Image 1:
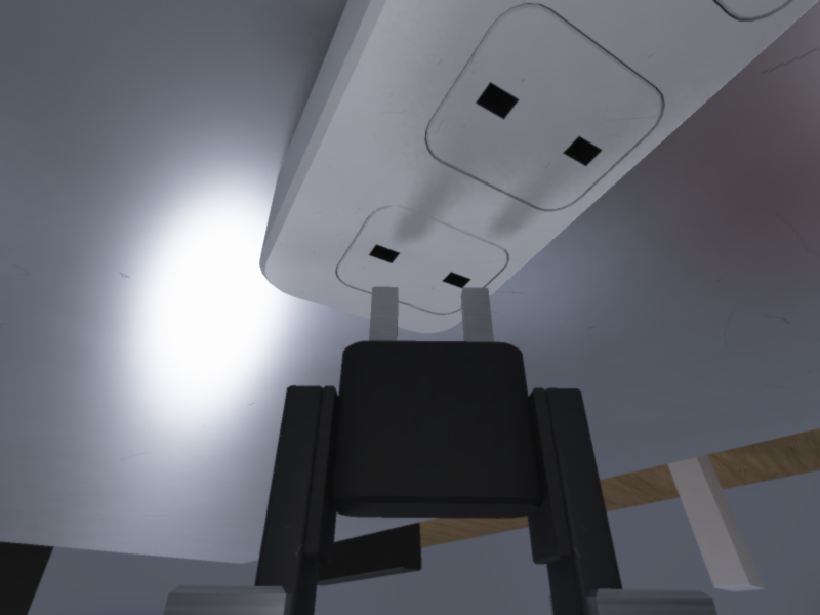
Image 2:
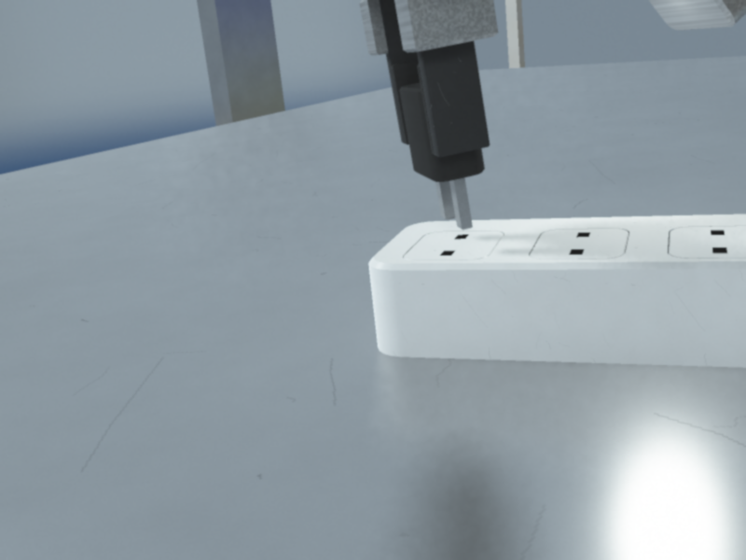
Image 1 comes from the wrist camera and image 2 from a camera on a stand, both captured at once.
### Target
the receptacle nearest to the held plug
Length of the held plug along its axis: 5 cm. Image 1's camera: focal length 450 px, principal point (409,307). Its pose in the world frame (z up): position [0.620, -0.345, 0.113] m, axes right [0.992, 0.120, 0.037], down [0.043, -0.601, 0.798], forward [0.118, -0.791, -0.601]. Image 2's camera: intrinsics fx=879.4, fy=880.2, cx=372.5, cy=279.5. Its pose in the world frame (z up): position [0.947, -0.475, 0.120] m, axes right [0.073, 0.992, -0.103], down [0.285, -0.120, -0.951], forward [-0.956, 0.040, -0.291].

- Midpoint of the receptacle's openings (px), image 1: (421,267)
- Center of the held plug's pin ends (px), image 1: (430,290)
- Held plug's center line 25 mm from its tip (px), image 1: (431,384)
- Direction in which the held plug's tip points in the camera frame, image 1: [0.01, -0.84, 0.54]
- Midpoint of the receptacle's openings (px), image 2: (454,244)
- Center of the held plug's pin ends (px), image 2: (456,222)
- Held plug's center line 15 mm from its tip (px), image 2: (449,182)
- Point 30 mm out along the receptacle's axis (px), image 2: (448,163)
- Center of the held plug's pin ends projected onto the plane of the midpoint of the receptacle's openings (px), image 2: (458,245)
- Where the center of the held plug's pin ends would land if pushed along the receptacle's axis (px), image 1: (427,265)
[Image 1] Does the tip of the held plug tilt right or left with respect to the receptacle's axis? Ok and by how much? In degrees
3 degrees right
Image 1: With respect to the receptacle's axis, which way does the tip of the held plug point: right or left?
Right
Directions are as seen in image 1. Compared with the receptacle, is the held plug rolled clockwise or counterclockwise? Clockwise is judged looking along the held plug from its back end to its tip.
Counterclockwise
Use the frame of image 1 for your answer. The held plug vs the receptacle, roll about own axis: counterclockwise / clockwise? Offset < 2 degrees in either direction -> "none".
Counterclockwise
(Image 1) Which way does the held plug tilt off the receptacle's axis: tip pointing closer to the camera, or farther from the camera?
Closer
